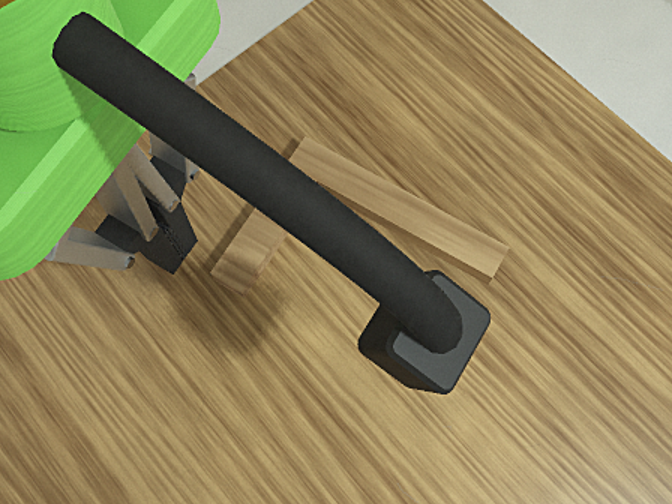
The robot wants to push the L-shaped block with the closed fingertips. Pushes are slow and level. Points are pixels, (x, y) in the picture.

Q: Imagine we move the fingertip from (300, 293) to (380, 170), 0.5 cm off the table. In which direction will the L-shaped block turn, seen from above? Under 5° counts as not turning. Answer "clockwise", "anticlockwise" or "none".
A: none
